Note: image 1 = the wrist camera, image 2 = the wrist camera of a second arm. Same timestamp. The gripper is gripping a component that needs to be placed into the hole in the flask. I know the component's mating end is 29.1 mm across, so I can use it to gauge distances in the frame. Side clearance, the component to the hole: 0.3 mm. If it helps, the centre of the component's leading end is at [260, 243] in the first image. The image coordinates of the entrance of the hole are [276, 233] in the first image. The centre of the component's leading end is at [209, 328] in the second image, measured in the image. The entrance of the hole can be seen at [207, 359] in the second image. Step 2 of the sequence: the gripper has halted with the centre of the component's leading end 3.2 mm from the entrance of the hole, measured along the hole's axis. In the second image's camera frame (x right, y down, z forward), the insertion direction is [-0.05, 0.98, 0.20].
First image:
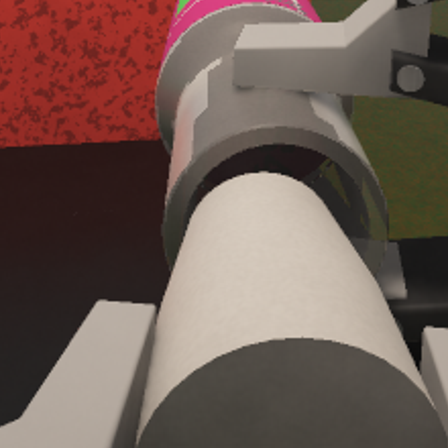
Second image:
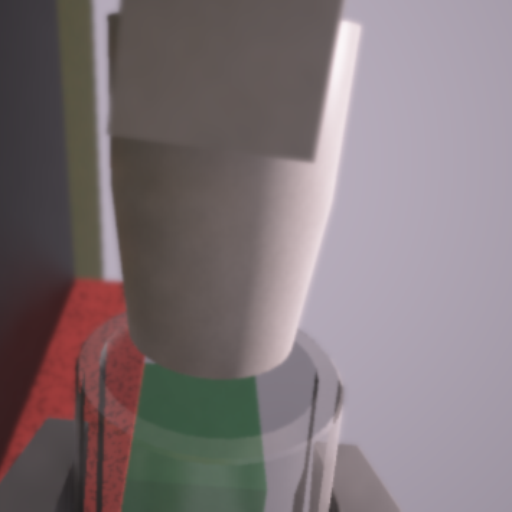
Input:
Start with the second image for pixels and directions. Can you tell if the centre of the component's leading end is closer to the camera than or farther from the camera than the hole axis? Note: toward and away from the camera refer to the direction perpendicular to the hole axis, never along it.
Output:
Farther
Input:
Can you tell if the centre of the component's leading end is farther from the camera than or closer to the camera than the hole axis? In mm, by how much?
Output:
Farther, 2.7 mm
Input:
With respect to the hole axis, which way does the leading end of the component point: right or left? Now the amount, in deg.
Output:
0 degrees
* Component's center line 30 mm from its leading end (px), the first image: [280, 389]
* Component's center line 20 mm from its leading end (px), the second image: [219, 193]
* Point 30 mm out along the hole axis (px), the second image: [223, 147]
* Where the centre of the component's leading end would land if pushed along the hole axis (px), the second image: [208, 348]
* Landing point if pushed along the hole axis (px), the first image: [259, 232]
